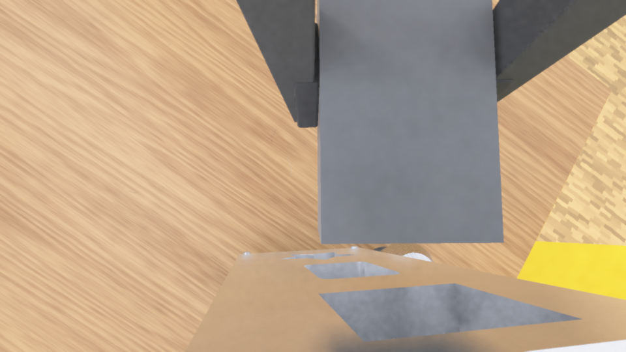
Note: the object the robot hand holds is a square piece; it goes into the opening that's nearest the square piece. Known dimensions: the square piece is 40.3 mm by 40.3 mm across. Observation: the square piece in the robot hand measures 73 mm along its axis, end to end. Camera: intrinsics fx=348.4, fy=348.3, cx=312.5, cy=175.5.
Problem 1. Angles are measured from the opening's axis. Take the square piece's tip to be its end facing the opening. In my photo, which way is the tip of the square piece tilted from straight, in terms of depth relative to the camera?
Away from the camera
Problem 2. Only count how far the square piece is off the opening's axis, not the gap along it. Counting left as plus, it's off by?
6 mm
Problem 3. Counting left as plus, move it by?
-6 mm
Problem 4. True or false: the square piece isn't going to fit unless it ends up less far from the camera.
True
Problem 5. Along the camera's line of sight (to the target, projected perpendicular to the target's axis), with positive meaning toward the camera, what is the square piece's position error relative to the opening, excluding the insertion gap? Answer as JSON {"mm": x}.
{"mm": -13}
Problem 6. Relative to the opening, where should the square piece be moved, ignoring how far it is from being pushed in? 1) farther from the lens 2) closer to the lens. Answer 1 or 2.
2
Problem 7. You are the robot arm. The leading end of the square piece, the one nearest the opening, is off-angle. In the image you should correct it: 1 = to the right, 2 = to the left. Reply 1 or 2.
1
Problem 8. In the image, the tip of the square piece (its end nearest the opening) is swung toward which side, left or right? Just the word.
left
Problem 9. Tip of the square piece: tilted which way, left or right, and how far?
3° to the left
